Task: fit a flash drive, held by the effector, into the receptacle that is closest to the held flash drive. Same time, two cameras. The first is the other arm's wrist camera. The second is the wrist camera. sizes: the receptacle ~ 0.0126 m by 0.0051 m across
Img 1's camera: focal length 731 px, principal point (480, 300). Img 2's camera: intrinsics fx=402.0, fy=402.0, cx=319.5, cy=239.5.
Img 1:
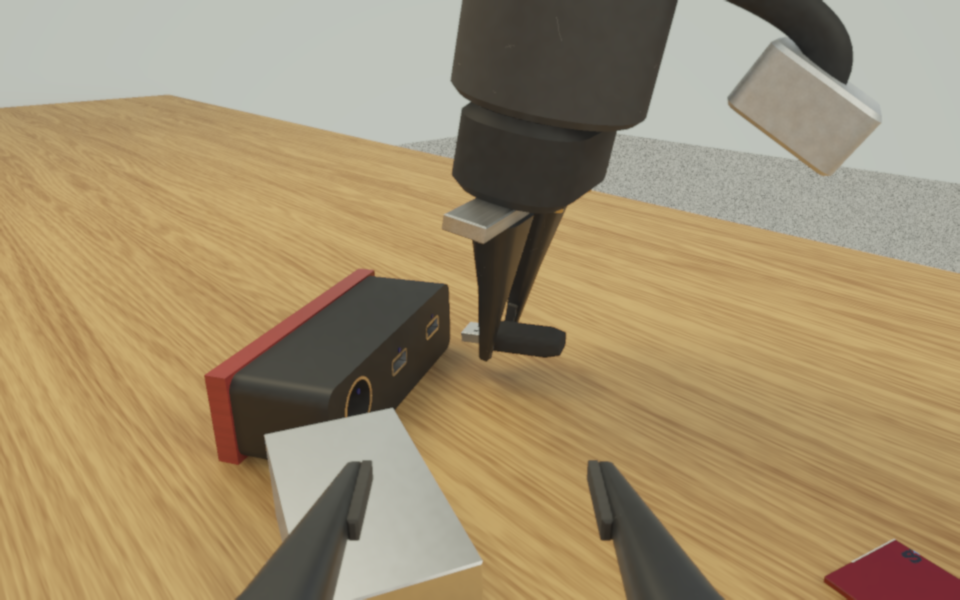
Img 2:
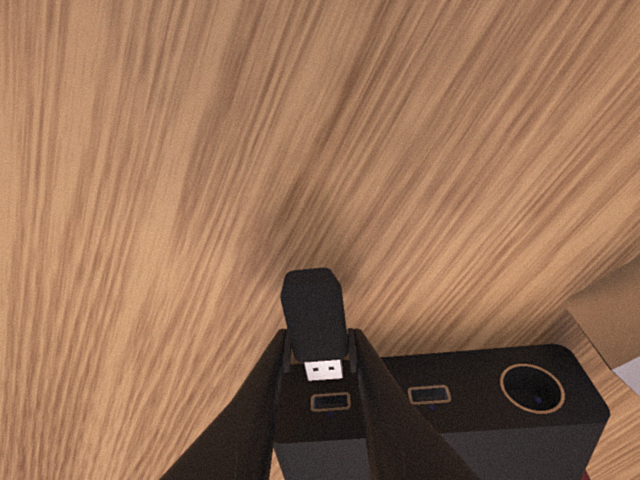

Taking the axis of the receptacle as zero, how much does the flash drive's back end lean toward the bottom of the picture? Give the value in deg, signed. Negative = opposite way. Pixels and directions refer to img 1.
0

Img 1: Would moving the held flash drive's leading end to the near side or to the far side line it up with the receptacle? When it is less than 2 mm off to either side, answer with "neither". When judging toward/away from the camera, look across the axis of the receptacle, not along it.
neither
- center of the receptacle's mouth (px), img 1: (432, 327)
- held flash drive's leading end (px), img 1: (465, 331)
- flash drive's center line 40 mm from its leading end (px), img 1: (554, 342)
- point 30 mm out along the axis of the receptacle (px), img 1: (496, 335)
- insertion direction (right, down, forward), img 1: [-0.95, -0.10, 0.30]
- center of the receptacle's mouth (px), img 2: (330, 401)
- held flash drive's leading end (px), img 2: (325, 374)
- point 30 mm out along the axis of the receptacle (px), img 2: (320, 346)
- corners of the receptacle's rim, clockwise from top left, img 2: (313, 397), (347, 394), (347, 406), (313, 409)
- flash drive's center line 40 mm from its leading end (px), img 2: (309, 286)
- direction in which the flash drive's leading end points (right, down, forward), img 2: [0.12, 0.83, 0.55]
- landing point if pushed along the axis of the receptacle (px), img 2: (330, 401)
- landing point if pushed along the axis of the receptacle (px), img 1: (432, 327)
